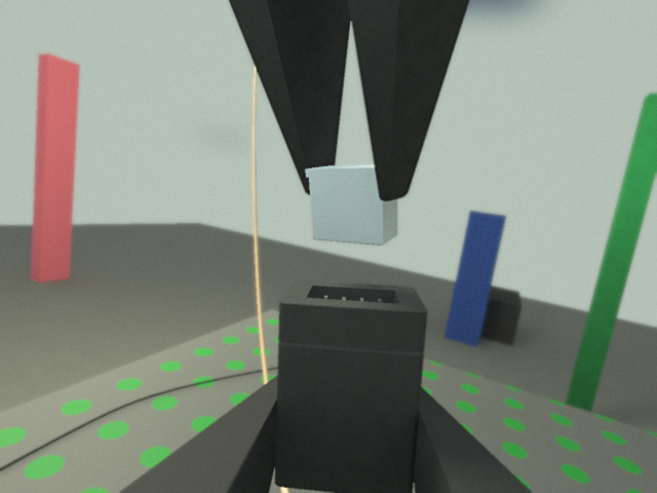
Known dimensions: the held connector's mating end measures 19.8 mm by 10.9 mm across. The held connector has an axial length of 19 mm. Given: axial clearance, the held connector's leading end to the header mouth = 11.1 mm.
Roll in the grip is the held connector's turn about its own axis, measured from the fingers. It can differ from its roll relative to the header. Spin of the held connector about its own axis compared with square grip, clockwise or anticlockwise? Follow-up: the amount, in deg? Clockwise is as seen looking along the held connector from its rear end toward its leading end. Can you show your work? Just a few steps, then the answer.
Across its leading end, its midline runs from (323, 235) to (390, 240)
Square in the fingers, that would run from (328, 233) to (386, 242)
So it's rolled about 14° anticlockwise
Answer: anticlockwise, 14 degrees
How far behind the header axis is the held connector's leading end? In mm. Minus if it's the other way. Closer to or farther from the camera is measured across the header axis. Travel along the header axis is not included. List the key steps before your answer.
Leading end at (355, 237), header at (353, 293)
Gap along the axis ≈ 11.1 mm
Pushed straight in, it lands at (353, 278)
Its miss has a component of 15.0 px away from the viewer
Scale that way ≈ 0.96 px/mm
Offset = 15.0 / 0.96 = 15.6 mm
Answer: 15.6
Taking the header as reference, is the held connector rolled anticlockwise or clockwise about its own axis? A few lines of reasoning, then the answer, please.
Across its leading end, its midline runs from (323, 235) to (390, 240)
Matched to the header, that would run from (318, 238) to (393, 236)
So it's rolled about 24° clockwise
Answer: clockwise
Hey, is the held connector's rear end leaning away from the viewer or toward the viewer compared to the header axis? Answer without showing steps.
toward
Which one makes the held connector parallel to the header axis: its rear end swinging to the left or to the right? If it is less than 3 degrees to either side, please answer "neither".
right
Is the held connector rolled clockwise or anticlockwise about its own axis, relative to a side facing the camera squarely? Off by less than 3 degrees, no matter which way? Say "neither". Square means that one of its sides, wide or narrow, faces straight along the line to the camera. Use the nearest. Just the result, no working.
clockwise
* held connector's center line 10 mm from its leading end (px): (354, 200)
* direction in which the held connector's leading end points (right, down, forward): [0.05, 0.96, 0.26]
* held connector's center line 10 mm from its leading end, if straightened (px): (357, 199)
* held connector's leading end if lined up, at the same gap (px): (355, 245)
